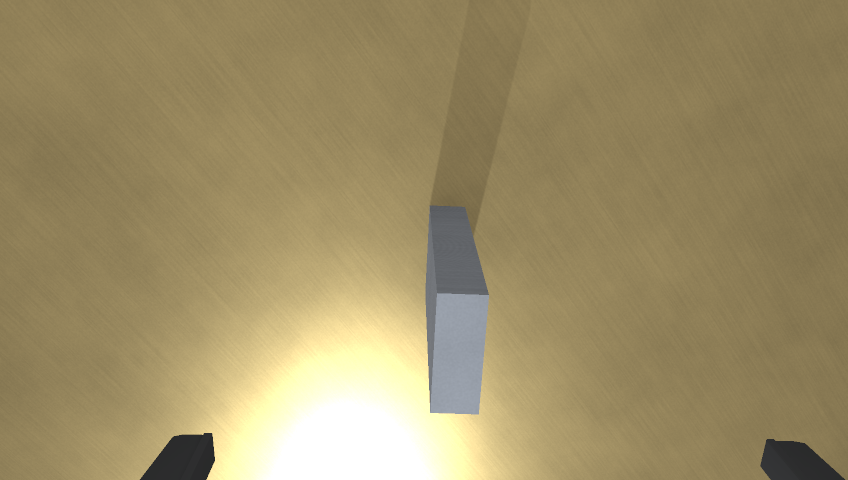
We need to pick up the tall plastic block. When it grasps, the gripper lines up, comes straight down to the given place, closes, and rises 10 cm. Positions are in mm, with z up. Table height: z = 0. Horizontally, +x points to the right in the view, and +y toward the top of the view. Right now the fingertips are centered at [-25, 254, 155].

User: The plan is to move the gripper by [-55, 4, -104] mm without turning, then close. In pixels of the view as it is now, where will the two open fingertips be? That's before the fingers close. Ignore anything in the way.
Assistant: [142, 245] and [453, 250]

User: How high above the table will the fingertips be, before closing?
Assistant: 51 mm

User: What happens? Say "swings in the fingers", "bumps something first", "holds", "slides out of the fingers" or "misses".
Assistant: bumps something first
